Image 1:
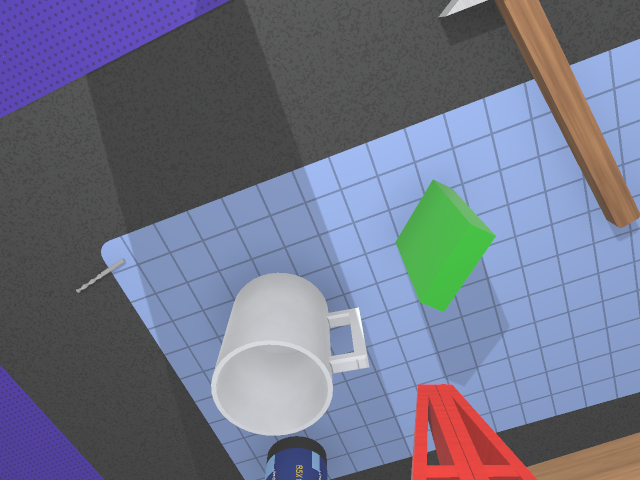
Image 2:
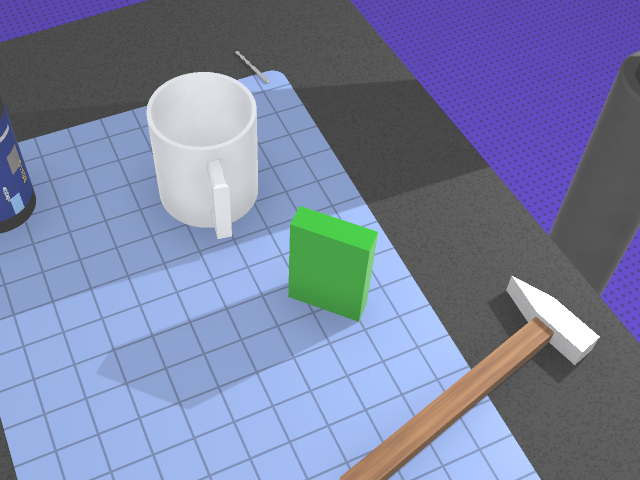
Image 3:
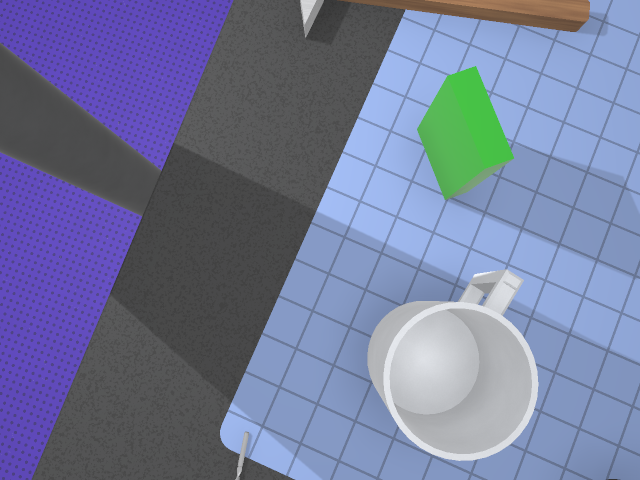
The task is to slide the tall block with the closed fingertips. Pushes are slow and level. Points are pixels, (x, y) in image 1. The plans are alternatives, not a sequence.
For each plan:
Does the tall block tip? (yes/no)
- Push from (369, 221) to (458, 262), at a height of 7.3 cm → yes
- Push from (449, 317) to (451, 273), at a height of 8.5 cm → yes
